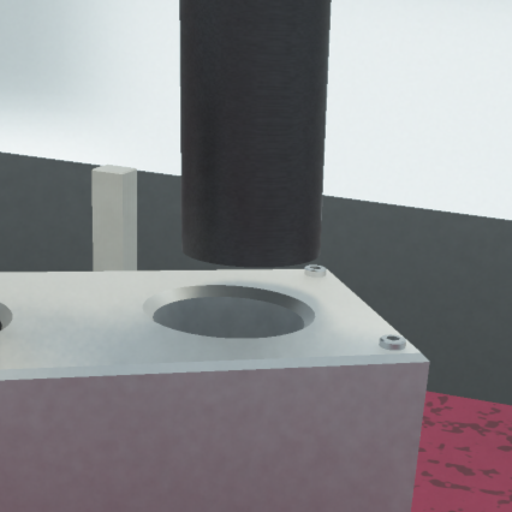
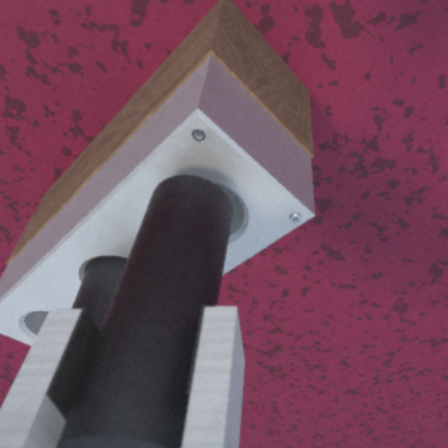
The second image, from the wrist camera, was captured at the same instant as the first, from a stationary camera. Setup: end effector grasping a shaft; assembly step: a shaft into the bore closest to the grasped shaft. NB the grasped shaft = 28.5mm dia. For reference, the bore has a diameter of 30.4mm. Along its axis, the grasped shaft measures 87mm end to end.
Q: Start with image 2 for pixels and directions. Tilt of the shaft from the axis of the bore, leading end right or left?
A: Right

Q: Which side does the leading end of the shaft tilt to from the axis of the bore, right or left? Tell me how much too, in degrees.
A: 2° right

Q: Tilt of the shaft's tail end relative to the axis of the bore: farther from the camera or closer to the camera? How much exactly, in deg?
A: 0°

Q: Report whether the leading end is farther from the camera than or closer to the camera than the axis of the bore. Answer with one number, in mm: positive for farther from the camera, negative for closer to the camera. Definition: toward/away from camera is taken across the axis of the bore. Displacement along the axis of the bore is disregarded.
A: -11

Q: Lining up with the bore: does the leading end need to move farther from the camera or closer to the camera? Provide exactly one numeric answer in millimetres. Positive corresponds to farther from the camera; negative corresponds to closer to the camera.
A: +11

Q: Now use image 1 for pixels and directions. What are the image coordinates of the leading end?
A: (251, 250)

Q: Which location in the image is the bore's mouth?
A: (229, 309)

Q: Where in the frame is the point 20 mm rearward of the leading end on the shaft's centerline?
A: (253, 151)

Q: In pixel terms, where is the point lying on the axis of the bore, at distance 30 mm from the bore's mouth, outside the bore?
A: (235, 157)

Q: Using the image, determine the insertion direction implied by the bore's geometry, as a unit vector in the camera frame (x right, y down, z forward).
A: [-0.08, 0.91, 0.41]

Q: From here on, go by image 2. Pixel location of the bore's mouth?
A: (204, 215)

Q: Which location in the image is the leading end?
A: (192, 208)

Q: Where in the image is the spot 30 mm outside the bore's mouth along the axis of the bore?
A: (194, 274)

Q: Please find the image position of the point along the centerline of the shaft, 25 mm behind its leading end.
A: (178, 259)

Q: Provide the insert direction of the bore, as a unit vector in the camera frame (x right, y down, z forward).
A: [-0.01, -0.75, 0.66]

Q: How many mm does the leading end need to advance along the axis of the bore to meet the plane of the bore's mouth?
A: 9 mm

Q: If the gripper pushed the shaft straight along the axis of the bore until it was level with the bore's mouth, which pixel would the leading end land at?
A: (196, 191)

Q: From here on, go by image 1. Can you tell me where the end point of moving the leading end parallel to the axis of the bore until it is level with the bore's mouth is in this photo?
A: (249, 294)
